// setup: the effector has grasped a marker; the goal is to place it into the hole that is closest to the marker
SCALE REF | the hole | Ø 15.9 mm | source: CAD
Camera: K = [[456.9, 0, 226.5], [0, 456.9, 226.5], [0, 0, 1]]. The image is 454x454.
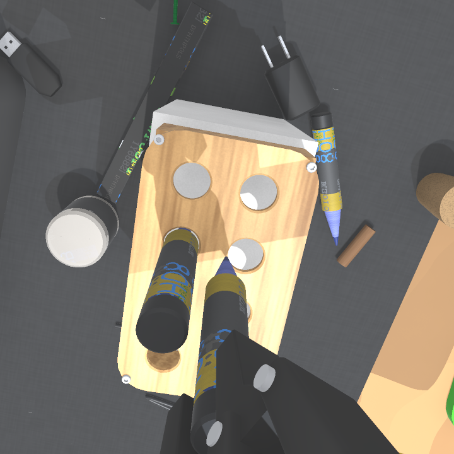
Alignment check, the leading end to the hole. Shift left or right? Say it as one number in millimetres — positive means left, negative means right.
-9

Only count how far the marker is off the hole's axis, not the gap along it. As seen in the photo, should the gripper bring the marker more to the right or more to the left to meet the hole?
It should bring it more to the right.
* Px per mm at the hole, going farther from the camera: 2.1

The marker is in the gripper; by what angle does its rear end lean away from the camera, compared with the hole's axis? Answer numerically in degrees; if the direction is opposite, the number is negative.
+2

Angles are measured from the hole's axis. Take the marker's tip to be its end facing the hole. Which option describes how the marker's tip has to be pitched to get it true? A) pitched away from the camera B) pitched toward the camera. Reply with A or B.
A
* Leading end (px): (226,257)
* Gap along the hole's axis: 2 mm
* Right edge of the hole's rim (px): (263,254)
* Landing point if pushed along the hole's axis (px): (226,256)
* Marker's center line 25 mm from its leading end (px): (225,284)
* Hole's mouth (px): (245,256)
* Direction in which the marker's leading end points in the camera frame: [0.01, -0.35, 0.94]
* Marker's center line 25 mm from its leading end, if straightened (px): (227,282)
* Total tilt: 3°
